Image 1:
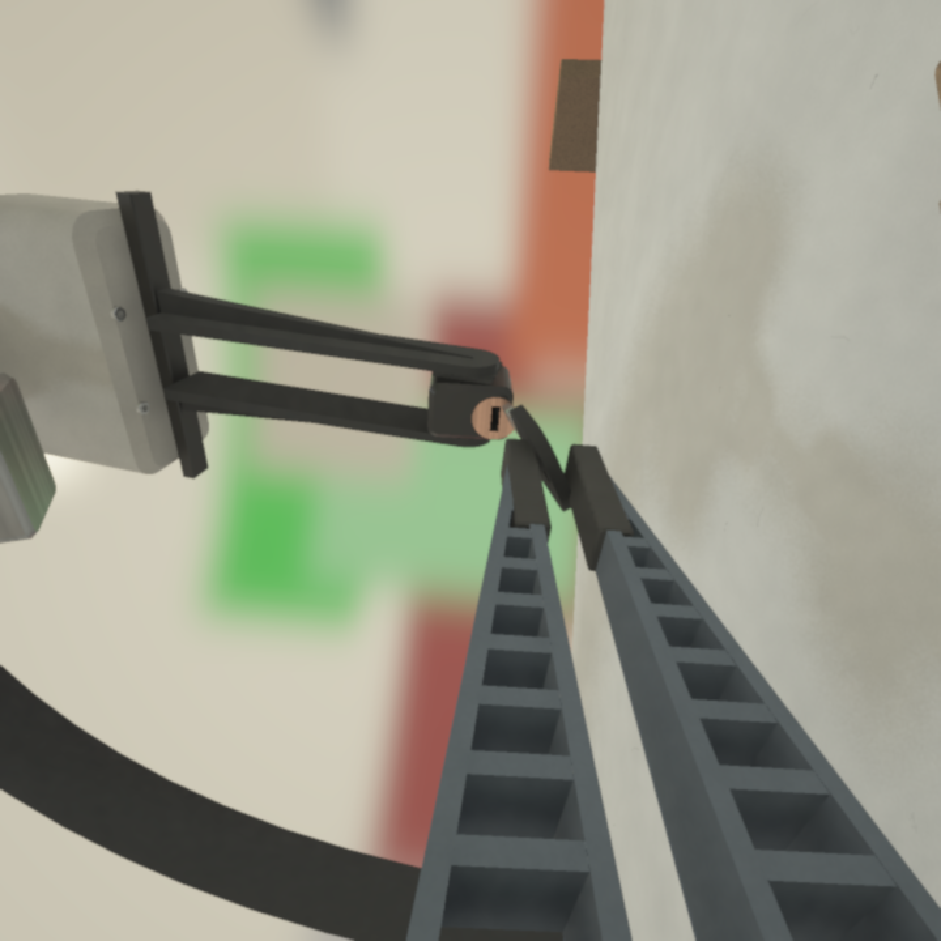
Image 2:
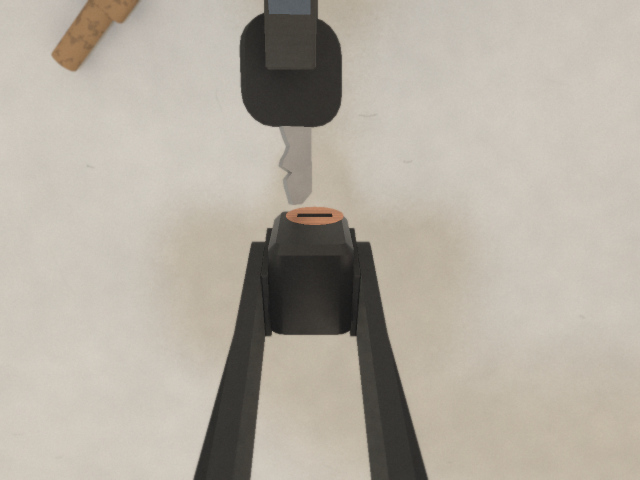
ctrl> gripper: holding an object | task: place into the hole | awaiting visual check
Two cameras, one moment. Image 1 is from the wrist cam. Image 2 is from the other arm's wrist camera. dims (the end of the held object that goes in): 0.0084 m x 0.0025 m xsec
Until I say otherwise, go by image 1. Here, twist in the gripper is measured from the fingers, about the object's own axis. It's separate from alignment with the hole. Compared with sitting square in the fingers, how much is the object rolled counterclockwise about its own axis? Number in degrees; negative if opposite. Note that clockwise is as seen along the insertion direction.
30
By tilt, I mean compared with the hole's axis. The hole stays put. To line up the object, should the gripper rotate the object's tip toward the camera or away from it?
Rotate the tip 2° away from the camera.
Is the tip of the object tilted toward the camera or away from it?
toward
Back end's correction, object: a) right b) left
b
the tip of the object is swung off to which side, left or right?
left
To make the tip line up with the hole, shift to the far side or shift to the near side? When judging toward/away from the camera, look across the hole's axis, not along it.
far side
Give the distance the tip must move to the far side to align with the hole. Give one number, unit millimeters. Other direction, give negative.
4.2
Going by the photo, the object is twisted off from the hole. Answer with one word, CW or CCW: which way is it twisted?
CCW
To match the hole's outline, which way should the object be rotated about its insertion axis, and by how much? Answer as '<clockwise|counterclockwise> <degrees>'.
clockwise 28
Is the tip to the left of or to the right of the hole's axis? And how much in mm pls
3.9 mm right
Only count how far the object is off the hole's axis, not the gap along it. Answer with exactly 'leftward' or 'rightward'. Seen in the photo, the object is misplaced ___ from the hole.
rightward
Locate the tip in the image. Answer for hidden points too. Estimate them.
(506, 407)
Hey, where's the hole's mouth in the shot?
(495, 419)
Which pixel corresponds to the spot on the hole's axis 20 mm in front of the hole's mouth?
(497, 449)
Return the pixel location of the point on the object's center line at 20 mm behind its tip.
(527, 436)
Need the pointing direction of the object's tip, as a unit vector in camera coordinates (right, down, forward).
[-0.23, -0.50, 0.84]
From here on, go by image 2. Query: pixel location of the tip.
(295, 204)
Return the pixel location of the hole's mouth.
(314, 215)
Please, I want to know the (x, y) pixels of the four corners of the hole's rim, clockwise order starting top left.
(297, 213), (332, 213), (332, 217), (297, 217)
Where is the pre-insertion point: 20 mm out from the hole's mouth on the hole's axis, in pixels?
(315, 134)
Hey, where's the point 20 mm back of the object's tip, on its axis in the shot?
(293, 123)
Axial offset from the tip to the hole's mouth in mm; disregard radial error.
2.0 mm
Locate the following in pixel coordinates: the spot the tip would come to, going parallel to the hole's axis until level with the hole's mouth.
(295, 211)
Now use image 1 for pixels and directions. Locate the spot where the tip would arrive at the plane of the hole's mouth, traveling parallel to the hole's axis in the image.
(506, 405)
